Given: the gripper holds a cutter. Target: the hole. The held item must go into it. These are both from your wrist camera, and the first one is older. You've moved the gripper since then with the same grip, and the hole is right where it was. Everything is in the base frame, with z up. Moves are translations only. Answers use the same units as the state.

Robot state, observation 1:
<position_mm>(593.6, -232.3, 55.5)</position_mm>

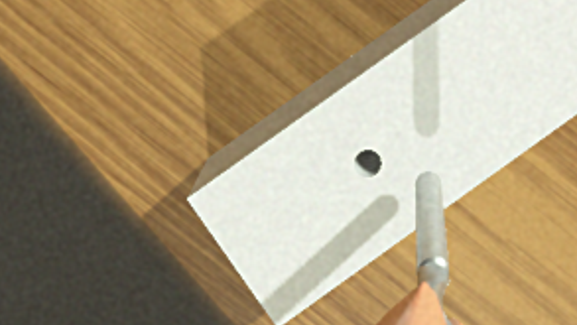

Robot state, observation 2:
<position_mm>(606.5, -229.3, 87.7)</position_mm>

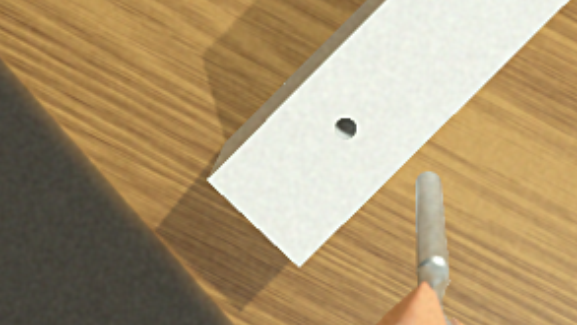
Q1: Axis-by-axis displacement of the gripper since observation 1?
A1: (12.9, 3.0, 32.2)
